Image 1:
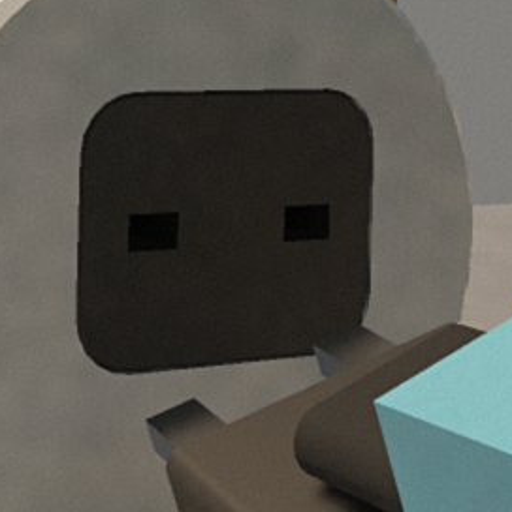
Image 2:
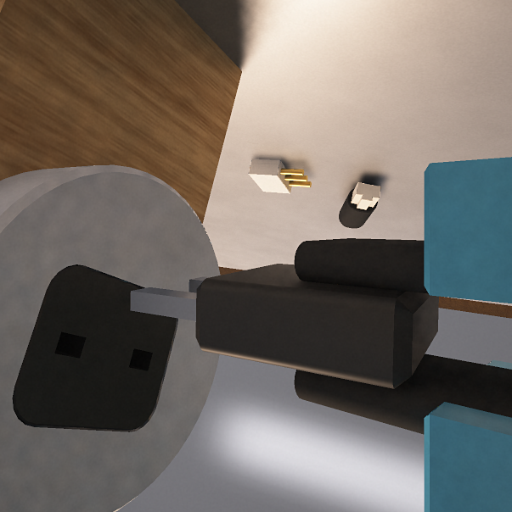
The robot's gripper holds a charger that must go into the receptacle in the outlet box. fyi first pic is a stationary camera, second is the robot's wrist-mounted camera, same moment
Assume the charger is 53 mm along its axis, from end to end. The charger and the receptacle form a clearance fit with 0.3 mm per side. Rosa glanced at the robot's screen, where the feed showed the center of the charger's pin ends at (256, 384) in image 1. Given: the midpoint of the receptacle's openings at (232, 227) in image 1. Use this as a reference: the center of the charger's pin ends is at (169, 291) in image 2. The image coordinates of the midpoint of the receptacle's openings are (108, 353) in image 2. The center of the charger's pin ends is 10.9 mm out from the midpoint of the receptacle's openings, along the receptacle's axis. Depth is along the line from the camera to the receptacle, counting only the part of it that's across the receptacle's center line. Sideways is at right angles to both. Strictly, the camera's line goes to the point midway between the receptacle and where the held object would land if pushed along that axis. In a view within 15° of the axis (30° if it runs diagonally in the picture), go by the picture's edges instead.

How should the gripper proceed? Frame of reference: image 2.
Tilt the charger's back end 3° toward the bottom of the picture and 8° to the near side, pivoting on its tip. Turn it 20° clockwise, as seen from its back end. Shift the charger 16.6 mm toward the bottom of the picture and 3.2 mm to the near side. Then guide it straight in.
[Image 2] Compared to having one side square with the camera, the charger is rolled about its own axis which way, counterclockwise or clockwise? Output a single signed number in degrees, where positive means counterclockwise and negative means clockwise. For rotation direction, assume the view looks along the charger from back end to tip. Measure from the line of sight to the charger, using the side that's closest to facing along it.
11
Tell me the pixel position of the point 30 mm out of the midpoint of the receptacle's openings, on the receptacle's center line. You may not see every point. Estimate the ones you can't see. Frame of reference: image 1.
(376, 268)
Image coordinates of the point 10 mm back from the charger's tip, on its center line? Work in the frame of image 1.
(293, 411)
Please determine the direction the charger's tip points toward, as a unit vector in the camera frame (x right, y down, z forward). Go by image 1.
[-0.35, -0.06, 0.94]
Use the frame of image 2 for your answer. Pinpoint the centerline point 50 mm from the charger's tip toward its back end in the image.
(405, 321)
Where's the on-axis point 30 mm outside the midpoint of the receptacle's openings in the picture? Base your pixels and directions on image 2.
(209, 385)
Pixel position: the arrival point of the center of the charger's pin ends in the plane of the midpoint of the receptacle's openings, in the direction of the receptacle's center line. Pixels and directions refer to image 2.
(136, 285)
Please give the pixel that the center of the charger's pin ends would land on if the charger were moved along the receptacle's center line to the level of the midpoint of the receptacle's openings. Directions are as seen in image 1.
(209, 364)
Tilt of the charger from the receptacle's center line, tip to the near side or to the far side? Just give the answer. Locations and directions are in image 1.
Far side
